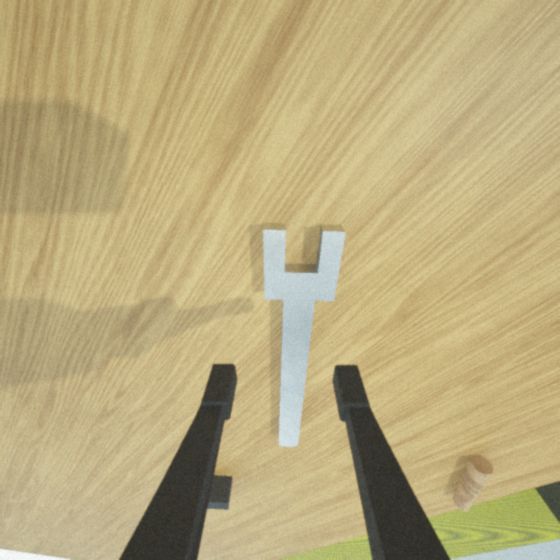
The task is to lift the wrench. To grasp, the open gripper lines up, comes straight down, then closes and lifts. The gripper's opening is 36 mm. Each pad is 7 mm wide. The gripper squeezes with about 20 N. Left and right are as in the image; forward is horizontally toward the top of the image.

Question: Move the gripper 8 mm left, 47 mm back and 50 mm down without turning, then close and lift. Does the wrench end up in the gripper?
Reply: No.
